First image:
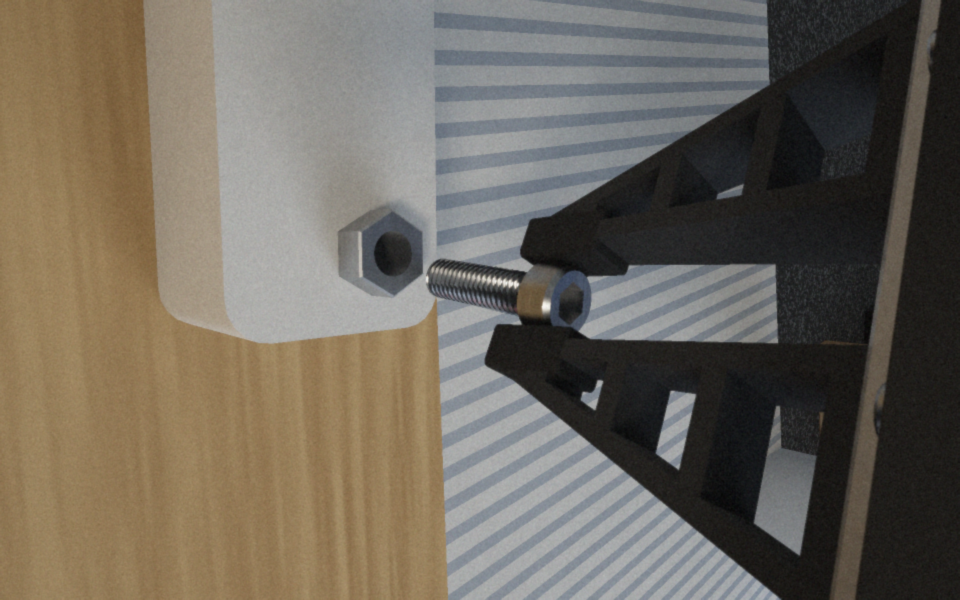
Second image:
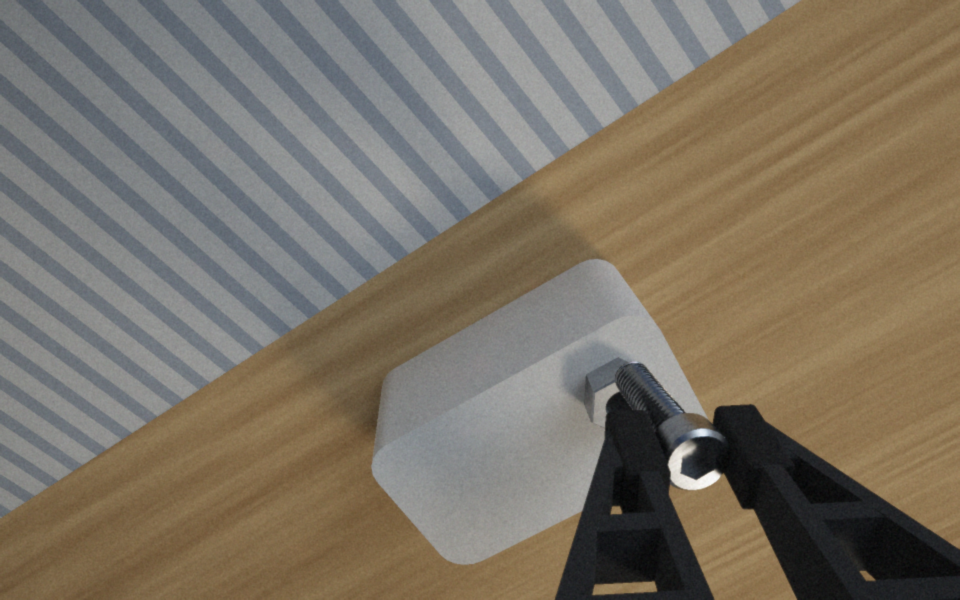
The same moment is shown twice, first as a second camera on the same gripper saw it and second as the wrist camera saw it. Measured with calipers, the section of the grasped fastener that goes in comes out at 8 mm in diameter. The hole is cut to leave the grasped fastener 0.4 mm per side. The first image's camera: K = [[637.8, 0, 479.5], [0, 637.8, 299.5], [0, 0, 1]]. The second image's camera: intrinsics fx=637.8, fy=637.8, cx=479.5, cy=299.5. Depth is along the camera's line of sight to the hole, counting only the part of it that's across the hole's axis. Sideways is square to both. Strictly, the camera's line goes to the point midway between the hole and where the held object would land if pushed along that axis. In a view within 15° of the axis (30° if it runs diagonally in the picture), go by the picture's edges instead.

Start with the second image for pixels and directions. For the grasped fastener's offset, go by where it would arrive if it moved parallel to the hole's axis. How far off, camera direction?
8.9 mm too close to the camera.
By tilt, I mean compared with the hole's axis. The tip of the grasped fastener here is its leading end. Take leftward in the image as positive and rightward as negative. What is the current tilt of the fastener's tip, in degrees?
5°
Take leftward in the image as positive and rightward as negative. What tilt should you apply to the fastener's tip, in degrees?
-5°
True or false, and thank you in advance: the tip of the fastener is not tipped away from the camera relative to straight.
False
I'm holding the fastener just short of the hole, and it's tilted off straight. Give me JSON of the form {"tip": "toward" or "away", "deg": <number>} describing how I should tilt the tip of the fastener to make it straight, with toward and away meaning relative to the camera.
{"tip": "toward", "deg": 2}
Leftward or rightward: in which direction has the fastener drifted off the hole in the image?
Rightward
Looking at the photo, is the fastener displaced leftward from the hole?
No
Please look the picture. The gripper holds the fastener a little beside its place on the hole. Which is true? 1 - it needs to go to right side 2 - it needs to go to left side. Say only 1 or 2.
2
